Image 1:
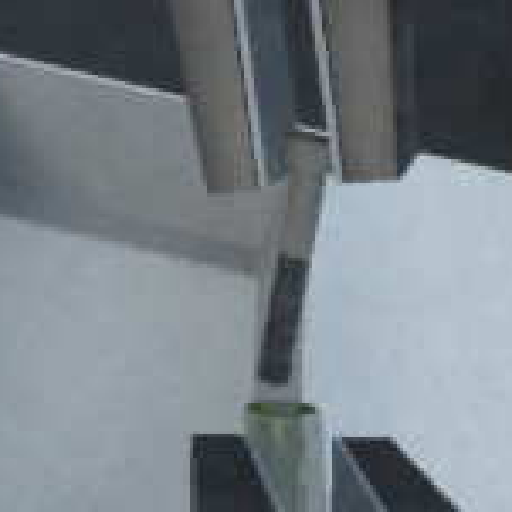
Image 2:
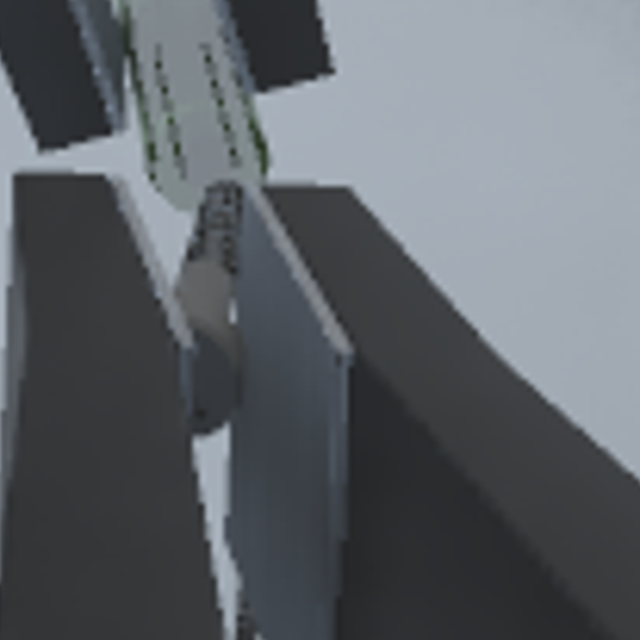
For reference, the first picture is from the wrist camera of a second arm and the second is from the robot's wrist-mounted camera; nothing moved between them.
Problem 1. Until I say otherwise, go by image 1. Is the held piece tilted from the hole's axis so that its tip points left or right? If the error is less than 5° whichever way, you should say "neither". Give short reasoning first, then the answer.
Tip at [271, 380]
20 mm back along its center line: [302, 213]
If it were straight, that would be at [265, 205]
The difference has a component of 35.9 px right
At about 8.64 px/mm, that's 35.9 / 8.64 = 4.2 mm
Its rear end leans asin(4.2 / 20) = 12° that way, so its tip points left
Answer: left
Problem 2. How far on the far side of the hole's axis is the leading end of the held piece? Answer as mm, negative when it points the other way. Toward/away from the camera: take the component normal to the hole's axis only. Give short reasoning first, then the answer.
Image 1: tip at [271, 380], hole at [282, 408]
Image 2: tip at [230, 206], hole at [207, 162]
Let g be the gap along the axis, d the offset away from image 1's camera, and s the offset to the right in image 1
s ≈ -1.1 mm
In image 1 it looks 3.0 mm out along the axis: 0.98 g + 0.19 d = 3.0
In image 2 it looks 3.2 mm out along the axis: 0.46 g + 0.88 d - 0.08 s = 3.2
Solving: g = 2.6 mm, d = 2.2 mm
Answer: 2.2
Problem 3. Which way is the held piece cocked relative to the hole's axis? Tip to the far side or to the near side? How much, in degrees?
far side, 9°
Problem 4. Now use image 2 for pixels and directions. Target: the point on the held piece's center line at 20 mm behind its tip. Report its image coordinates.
[196, 318]
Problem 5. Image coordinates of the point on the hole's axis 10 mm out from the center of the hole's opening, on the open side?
[224, 232]
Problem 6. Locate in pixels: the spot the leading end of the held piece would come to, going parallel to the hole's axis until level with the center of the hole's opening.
[226, 187]
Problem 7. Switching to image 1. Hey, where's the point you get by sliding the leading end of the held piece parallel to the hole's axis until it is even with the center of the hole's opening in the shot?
[272, 404]
